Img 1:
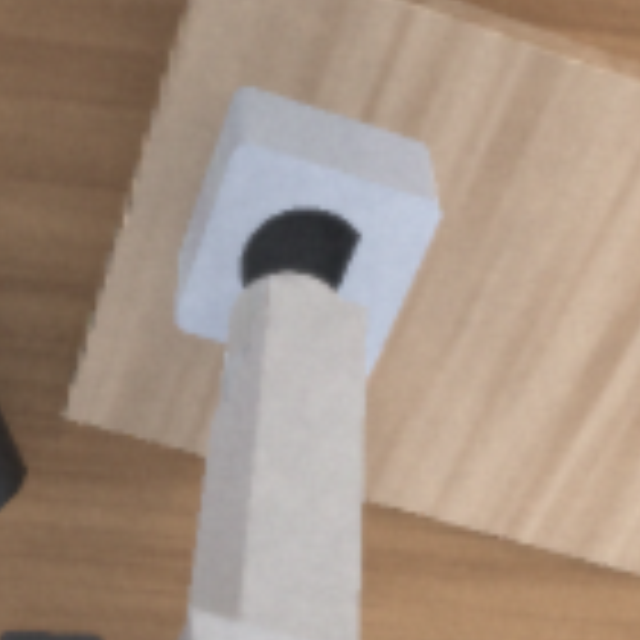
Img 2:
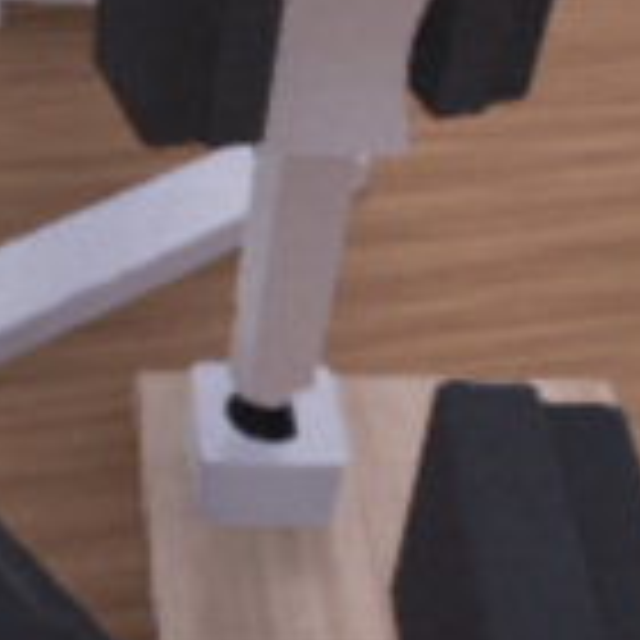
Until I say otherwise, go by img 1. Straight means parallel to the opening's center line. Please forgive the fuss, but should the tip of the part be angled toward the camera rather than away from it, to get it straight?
No
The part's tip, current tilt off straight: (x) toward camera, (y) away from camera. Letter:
x
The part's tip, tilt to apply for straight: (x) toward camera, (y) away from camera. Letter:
y
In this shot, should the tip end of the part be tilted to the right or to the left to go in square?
It should be tilted to the left.
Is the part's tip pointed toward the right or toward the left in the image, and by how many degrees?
Toward the right, 4°
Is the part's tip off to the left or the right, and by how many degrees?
The right, 4°
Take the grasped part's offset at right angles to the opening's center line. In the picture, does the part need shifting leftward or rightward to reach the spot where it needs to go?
It needs shifting rightward.
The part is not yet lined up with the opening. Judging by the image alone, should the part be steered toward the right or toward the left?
Toward the right
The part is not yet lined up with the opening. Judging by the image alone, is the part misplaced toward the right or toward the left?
Toward the left
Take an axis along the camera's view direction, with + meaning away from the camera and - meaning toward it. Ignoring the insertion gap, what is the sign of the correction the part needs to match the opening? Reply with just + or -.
-
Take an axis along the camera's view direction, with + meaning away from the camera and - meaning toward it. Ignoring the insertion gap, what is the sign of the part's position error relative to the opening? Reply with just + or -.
+
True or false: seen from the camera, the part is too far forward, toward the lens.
False
